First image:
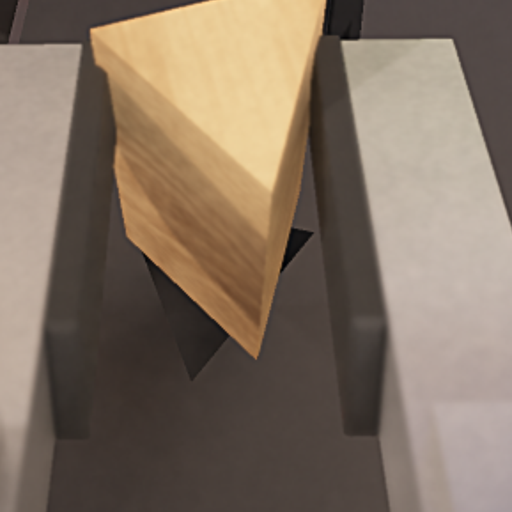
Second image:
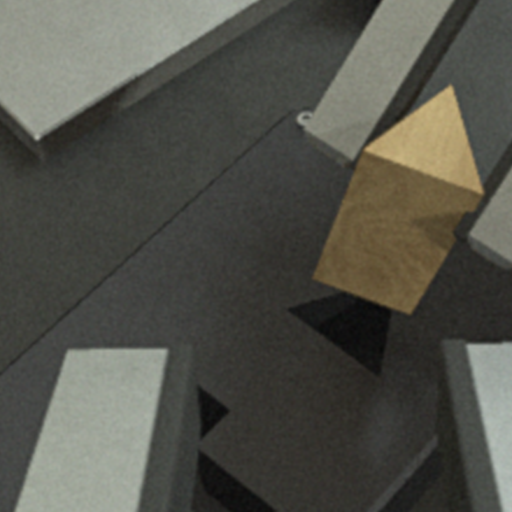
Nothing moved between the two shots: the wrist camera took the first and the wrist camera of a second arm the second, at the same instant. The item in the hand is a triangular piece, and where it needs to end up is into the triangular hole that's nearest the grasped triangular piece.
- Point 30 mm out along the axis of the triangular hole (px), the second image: (363, 228)

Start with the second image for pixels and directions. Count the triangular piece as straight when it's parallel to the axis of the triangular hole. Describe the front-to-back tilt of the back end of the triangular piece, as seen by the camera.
Leaning toward the camera

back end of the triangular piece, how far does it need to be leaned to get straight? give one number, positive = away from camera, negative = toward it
+7°

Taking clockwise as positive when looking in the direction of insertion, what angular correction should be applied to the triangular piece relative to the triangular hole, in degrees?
23°

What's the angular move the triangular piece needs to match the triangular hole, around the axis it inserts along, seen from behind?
23 degrees clockwise
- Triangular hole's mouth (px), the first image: (209, 266)

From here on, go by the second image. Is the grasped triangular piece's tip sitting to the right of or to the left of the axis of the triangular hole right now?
Right

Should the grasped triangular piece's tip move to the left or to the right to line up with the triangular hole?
Left
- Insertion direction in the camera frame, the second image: [-0.01, 0.45, 0.89]
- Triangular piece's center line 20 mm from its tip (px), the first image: (228, 186)
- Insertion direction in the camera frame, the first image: [-0.19, 0.40, 0.90]

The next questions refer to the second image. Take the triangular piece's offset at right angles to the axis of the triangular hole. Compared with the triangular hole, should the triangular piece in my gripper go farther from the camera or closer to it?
It should go closer to the camera.
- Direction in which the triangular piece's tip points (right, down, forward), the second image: [-0.17, 0.32, 0.93]
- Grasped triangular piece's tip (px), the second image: (369, 271)
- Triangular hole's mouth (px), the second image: (354, 319)
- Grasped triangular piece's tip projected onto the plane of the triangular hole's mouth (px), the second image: (365, 308)
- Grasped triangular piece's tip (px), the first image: (227, 261)
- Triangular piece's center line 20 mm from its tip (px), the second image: (395, 219)

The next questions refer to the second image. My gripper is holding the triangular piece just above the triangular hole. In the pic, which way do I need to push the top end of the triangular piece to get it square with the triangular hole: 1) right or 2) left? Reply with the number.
2
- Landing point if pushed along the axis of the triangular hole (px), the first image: (204, 295)
